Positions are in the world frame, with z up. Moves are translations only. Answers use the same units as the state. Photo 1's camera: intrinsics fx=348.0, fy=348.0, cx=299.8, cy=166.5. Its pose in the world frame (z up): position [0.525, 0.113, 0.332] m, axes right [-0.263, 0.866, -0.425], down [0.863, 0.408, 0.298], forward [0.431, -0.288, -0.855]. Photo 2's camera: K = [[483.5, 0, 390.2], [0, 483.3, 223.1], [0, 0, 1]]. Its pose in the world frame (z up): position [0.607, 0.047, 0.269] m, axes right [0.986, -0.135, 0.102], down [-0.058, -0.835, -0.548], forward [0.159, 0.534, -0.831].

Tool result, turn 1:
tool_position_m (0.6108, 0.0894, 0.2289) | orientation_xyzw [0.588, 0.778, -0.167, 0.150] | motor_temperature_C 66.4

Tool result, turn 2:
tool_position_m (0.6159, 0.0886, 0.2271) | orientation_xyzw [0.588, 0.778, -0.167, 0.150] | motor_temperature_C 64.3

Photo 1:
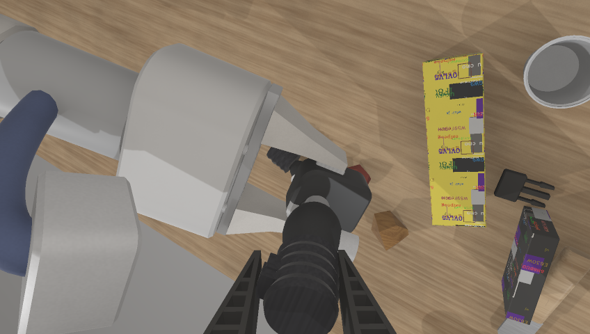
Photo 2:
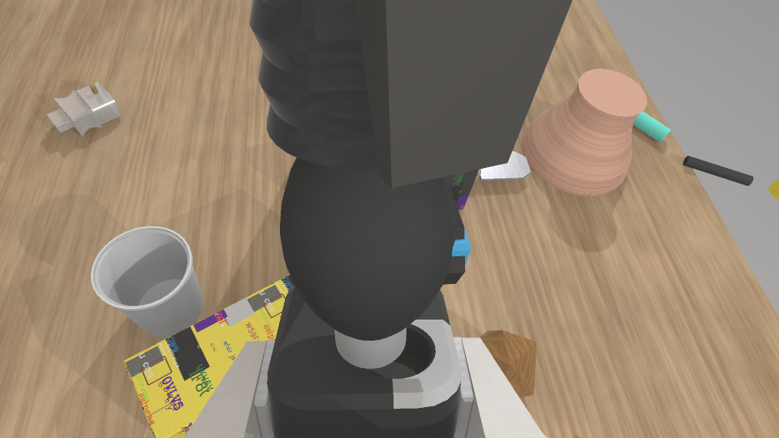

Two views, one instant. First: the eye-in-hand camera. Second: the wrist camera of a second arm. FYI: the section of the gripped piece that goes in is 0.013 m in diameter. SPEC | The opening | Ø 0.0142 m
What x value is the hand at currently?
0.6159

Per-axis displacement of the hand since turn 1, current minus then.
(0.0051, -0.0008, -0.0018)

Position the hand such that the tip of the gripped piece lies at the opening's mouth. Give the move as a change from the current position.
(0.0042, -0.0016, -0.0009)
